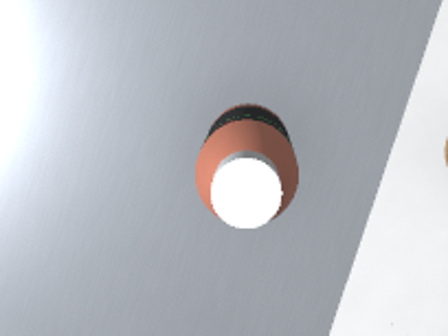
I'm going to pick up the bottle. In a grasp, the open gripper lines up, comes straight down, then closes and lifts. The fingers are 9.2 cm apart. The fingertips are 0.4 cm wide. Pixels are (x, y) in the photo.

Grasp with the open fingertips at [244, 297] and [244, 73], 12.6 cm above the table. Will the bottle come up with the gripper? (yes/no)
yes
